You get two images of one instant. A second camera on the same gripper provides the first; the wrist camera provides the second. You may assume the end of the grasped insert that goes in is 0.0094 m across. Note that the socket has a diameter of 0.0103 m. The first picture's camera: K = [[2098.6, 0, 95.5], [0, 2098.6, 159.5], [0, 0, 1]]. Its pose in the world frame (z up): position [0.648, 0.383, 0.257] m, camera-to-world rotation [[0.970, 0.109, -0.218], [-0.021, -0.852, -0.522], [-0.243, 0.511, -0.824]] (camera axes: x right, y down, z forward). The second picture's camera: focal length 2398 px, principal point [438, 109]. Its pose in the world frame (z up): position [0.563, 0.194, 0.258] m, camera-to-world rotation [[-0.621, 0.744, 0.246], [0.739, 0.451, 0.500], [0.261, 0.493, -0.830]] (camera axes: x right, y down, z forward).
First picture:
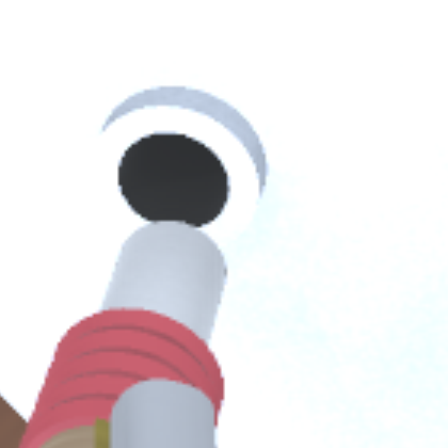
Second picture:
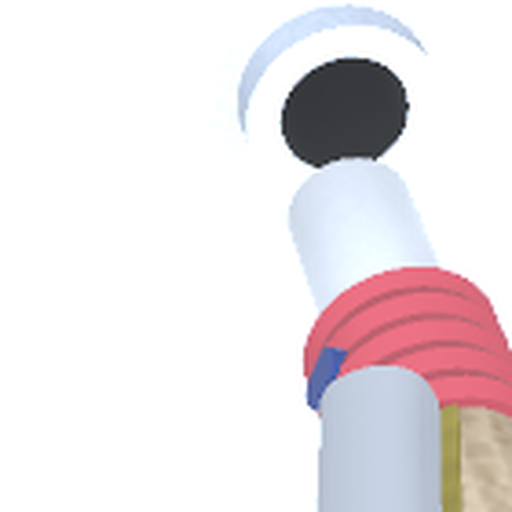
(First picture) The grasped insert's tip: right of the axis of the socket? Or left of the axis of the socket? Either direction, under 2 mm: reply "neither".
right
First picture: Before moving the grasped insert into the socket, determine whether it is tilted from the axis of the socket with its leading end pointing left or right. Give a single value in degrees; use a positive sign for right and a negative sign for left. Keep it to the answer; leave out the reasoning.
-2
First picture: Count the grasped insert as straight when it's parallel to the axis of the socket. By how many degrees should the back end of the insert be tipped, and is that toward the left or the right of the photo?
2°, toward the left.
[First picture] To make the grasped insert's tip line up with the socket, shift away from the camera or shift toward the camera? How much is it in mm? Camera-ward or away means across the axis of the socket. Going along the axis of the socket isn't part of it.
toward, 0.3 mm
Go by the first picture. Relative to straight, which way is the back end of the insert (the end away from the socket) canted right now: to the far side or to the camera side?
Camera side
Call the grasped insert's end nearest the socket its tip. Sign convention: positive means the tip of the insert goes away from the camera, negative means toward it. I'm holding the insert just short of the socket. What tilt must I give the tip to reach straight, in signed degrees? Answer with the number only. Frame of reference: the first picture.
-2
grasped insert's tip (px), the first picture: [173, 265]
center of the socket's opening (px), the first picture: [173, 182]
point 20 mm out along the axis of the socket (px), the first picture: [121, 308]
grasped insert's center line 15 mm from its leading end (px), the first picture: [141, 367]
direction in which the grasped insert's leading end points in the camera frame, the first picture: [0.20, -0.50, 0.84]
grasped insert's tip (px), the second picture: [348, 208]
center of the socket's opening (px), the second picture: [345, 115]
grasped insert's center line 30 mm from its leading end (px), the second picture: [449, 474]
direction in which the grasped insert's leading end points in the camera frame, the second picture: [-0.25, -0.53, 0.81]
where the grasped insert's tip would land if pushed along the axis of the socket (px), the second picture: [315, 131]
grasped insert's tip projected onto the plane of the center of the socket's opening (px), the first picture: [199, 195]
